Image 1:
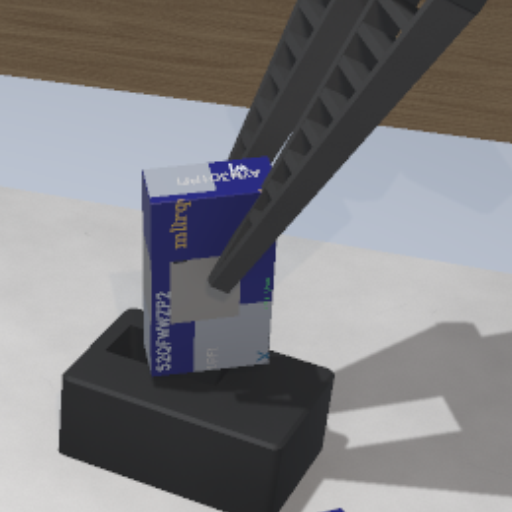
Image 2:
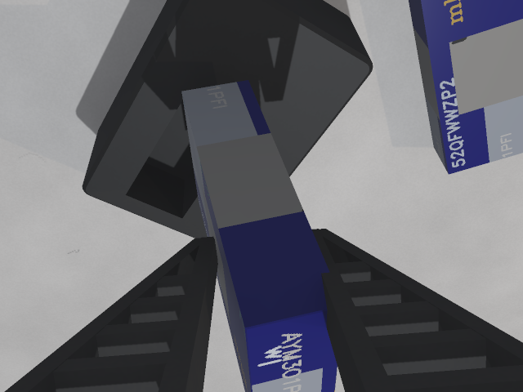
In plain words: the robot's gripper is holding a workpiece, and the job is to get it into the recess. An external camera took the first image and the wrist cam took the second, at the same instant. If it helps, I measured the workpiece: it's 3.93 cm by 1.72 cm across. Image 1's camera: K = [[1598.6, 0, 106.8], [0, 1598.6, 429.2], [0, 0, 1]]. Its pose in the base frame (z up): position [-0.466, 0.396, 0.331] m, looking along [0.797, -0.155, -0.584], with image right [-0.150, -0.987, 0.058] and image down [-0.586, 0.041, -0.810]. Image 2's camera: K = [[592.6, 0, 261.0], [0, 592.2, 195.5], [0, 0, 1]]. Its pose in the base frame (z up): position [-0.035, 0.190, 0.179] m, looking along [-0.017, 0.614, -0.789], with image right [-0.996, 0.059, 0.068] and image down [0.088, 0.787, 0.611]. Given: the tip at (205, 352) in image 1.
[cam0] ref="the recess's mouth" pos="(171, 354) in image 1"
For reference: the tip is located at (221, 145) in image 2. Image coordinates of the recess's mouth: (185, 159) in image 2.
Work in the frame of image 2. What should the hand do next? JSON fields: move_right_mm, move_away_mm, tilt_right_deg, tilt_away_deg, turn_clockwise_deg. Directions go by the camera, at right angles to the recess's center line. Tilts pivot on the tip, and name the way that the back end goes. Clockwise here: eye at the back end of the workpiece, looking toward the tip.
{"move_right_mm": -10.1, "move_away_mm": 10.2, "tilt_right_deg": -10, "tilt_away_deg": -5, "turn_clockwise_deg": 35}
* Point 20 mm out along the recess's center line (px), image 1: (176, 305)
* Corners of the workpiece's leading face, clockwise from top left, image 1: (143, 342), (257, 329), (268, 363), (151, 377)
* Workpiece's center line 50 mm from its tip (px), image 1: (208, 237)
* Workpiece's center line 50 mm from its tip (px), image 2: (265, 285)
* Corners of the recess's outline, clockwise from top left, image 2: (189, 89), (250, 120), (182, 218), (125, 195)
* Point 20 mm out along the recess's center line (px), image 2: (183, 200)
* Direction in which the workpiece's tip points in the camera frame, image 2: [-0.24, -0.67, 0.70]
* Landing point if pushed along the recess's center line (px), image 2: (221, 130)
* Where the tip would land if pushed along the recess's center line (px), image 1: (203, 372)
